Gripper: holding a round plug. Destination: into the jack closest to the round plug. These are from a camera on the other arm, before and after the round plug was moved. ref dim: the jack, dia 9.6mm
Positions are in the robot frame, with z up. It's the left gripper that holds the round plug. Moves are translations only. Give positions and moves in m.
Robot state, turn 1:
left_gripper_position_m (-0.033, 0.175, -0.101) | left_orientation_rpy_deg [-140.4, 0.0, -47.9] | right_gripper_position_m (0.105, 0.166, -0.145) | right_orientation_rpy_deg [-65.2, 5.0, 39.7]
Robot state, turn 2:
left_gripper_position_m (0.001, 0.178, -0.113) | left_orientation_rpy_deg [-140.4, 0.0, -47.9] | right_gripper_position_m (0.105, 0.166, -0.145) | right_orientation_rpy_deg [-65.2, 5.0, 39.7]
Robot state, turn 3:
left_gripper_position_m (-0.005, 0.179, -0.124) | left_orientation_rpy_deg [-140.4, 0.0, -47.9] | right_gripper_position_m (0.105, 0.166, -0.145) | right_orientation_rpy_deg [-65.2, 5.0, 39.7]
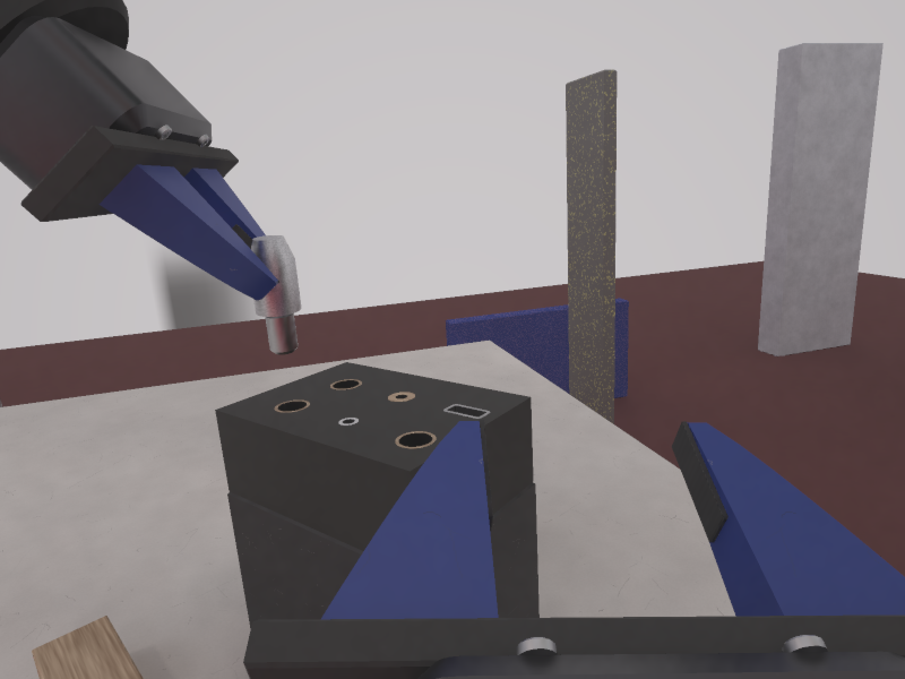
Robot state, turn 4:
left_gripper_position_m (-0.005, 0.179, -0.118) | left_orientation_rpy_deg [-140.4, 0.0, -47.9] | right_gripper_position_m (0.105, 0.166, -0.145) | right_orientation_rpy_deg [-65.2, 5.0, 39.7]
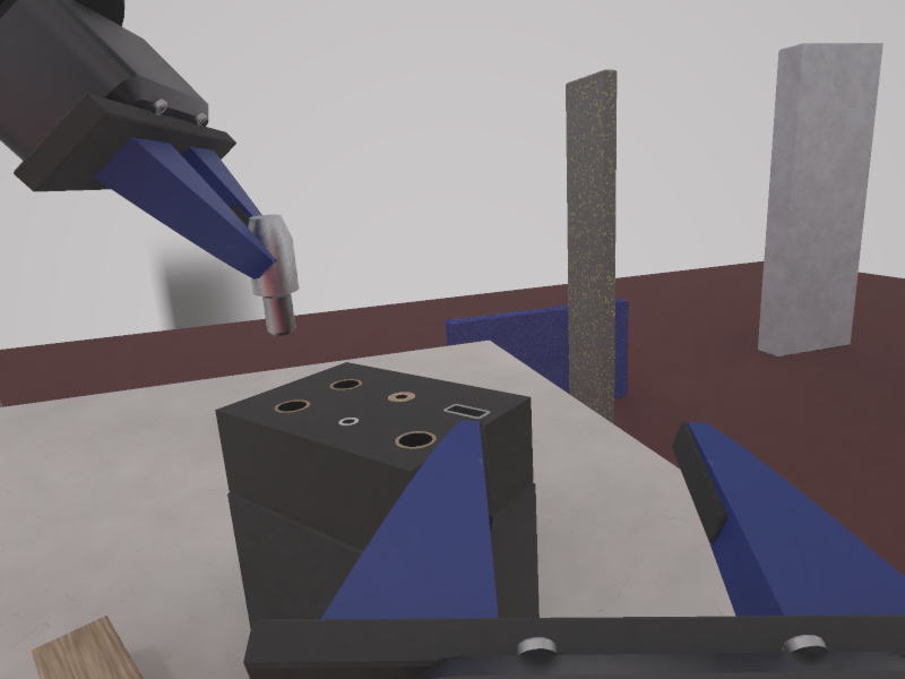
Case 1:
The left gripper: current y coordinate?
0.179
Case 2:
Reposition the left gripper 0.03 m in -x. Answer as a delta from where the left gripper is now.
(-0.030, 0.000, 0.000)
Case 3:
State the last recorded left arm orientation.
[-140.4, 0.0, -47.9]
